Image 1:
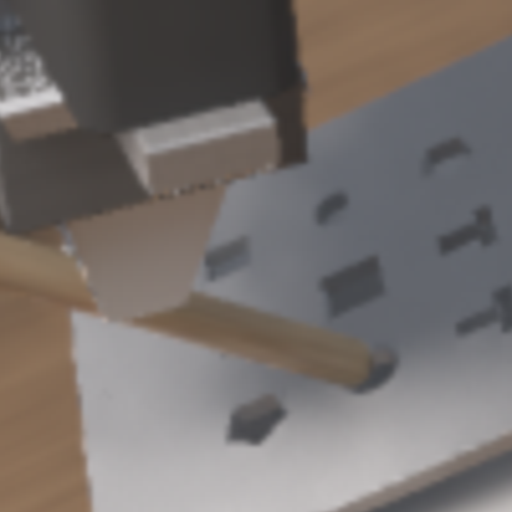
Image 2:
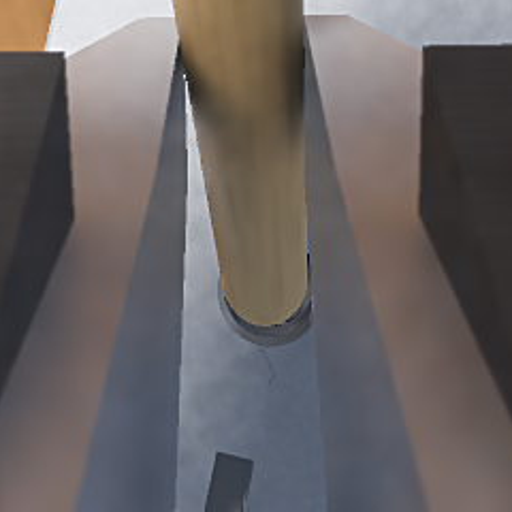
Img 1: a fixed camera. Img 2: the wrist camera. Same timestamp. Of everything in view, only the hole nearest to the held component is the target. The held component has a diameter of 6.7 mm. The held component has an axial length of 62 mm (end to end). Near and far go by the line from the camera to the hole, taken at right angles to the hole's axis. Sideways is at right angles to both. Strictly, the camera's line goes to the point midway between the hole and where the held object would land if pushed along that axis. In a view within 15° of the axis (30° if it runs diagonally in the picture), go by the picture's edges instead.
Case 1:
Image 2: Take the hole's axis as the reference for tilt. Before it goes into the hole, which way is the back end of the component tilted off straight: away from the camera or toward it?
The back end is tilted 34° toward the camera.
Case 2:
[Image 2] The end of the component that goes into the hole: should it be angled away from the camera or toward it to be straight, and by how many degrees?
Toward the camera, 34°
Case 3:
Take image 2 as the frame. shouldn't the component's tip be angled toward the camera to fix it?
yes
